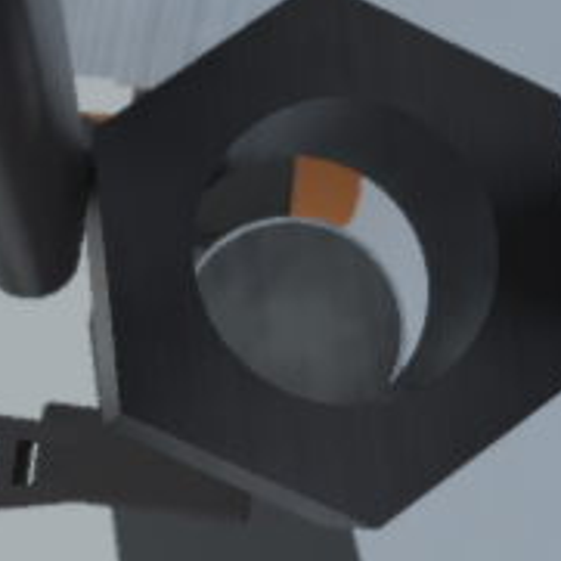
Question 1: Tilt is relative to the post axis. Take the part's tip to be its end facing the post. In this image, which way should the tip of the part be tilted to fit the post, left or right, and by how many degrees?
Right, 7.7 degrees
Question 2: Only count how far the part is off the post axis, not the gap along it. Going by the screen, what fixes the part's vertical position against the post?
Bring it lower
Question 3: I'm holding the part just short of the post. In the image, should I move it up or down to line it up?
down
